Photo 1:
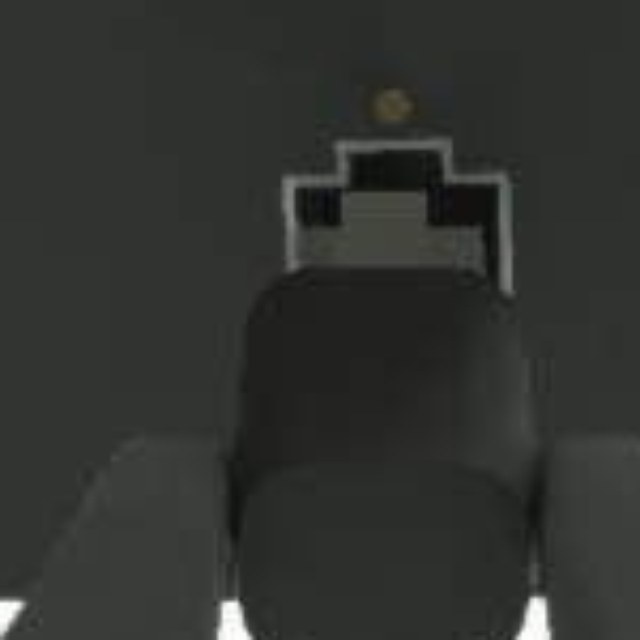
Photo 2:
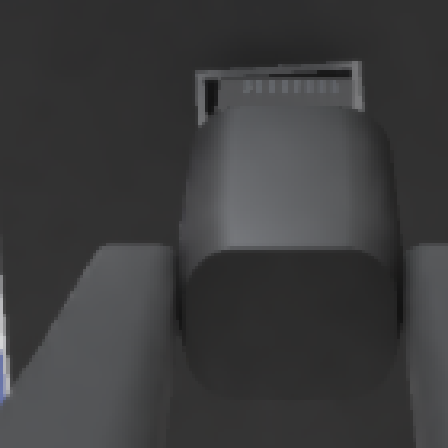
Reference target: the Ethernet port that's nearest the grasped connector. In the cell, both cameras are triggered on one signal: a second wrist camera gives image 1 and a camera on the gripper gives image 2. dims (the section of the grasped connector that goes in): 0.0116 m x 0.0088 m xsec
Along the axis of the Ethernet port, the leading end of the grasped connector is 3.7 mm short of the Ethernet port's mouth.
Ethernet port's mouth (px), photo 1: (398, 242)
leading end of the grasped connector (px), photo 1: (384, 279)
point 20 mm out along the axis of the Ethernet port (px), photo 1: (367, 361)
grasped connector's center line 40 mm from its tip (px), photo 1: (384, 540)
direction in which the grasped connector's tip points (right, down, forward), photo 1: [0.00, -0.29, 0.96]
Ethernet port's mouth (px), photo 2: (280, 116)
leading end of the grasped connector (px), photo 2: (290, 116)
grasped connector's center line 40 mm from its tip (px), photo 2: (290, 303)
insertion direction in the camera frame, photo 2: [-0.09, -0.27, 0.96]
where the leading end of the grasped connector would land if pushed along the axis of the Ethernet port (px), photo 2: (286, 103)
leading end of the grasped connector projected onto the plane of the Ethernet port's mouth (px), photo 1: (389, 259)
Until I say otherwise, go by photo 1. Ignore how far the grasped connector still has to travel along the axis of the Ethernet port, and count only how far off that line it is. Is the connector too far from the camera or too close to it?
Too far from the camera, by 1.2 mm.
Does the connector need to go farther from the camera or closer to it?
Closer to the camera, by 1.2 mm.
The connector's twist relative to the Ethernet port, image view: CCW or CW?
CW
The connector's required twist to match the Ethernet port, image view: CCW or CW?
CCW
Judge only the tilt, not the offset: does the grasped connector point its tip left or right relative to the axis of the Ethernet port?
left
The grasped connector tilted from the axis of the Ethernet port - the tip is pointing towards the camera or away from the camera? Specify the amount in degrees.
away, 2.4°
